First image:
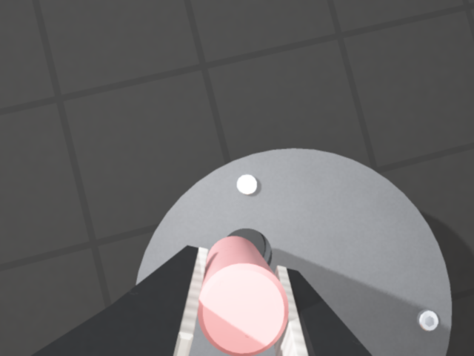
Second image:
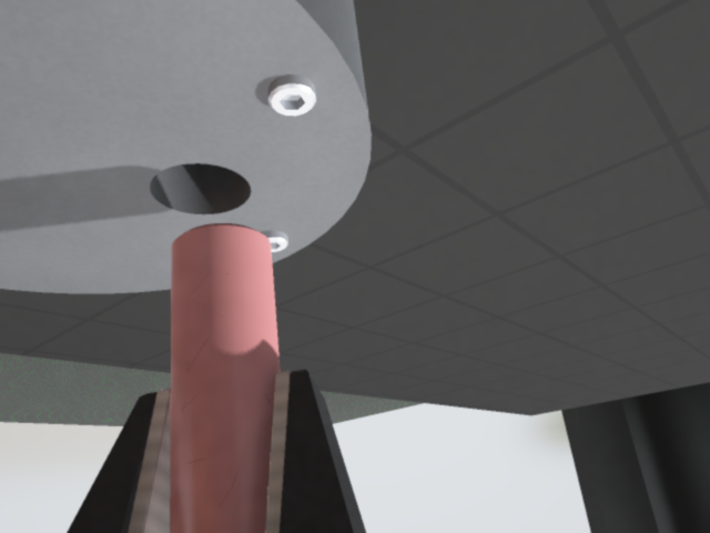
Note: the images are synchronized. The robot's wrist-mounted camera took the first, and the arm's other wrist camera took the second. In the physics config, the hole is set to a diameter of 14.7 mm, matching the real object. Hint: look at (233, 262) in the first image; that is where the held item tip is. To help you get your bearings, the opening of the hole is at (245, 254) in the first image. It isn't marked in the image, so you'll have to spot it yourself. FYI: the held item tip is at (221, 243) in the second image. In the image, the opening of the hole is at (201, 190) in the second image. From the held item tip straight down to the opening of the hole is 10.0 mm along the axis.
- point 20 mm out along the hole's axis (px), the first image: (254, 269)
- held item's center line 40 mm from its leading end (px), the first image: (243, 311)
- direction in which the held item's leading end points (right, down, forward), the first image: [-0.05, 0.06, 1.00]
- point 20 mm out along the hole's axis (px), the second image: (200, 317)
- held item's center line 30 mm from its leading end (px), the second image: (229, 469)
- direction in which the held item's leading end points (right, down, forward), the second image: [-0.13, -0.91, 0.40]
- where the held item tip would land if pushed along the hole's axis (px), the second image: (221, 181)
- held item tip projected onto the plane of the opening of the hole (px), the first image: (231, 256)

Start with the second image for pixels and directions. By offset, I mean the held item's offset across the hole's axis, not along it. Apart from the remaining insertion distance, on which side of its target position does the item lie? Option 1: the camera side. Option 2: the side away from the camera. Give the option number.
1

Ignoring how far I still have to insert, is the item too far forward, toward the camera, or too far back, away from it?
It's too far forward.

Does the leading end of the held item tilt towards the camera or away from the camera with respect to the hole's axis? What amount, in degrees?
away, 1°

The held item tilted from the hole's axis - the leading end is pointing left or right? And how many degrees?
left, 1°

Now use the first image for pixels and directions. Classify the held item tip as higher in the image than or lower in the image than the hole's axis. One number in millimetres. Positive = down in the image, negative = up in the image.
0.3

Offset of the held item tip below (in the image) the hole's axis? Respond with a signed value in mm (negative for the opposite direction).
0.3
